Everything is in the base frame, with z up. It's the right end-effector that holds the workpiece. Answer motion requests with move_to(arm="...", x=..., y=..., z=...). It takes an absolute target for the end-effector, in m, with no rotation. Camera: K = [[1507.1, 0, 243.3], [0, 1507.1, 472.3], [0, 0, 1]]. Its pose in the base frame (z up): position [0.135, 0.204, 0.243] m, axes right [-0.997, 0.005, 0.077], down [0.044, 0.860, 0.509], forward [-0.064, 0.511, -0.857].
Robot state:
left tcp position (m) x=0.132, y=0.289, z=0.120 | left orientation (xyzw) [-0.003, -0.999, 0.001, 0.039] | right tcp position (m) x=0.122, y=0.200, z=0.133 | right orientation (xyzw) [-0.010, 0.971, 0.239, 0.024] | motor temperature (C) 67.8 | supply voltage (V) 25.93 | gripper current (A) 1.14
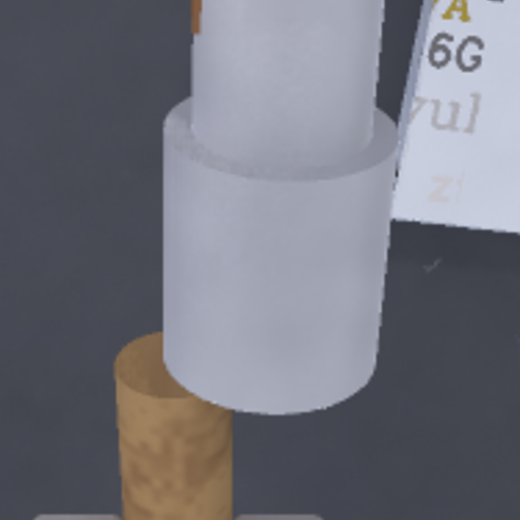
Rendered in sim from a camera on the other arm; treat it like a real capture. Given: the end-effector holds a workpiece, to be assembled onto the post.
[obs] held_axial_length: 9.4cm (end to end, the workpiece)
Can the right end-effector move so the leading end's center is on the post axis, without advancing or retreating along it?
move_to(arm="right", x=0.130, y=0.199, z=0.127)
